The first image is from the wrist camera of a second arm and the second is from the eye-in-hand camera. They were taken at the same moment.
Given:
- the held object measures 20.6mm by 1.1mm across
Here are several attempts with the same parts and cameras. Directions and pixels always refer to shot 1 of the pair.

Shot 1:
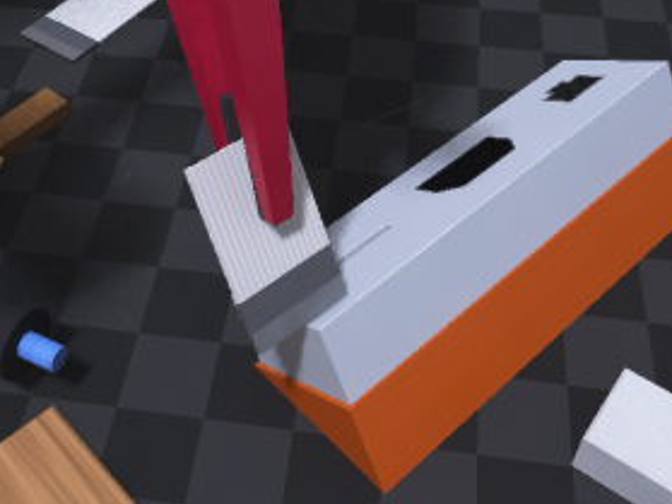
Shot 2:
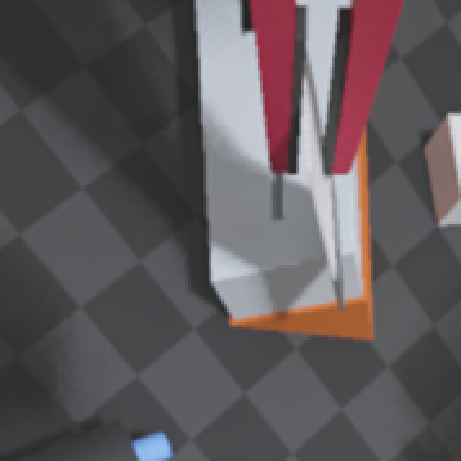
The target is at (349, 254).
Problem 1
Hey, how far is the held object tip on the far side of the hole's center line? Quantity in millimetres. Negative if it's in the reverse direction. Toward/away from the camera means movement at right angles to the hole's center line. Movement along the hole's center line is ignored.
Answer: -20.0
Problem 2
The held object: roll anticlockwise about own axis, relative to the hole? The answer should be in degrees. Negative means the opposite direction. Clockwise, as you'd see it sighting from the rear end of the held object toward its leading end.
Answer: 1.7
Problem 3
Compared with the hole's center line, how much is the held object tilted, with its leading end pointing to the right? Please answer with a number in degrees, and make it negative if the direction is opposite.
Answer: -2.3
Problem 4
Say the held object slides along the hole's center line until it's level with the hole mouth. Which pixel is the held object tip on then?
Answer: (305, 328)

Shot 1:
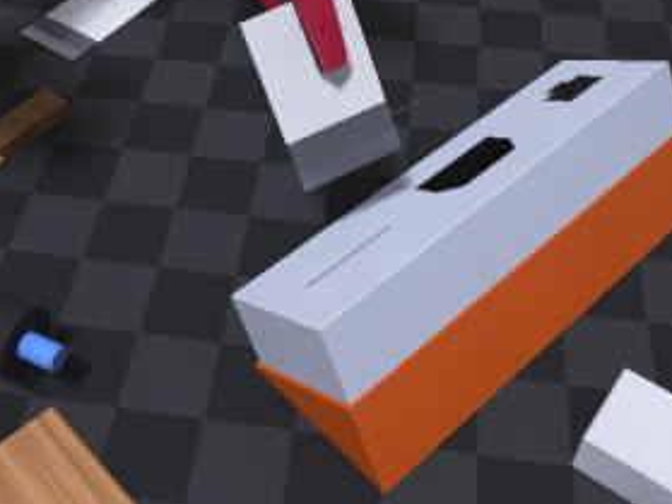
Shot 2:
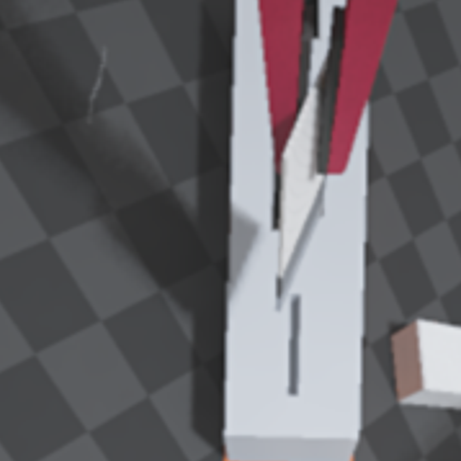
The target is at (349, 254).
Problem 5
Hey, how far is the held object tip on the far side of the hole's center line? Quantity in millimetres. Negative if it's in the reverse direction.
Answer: 4.3
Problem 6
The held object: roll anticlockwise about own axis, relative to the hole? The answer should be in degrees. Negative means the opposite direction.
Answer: -21.1
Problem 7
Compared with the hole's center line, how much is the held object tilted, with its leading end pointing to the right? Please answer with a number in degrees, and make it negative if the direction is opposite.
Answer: -0.6
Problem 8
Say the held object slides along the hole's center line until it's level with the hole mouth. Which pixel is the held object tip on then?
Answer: (377, 232)
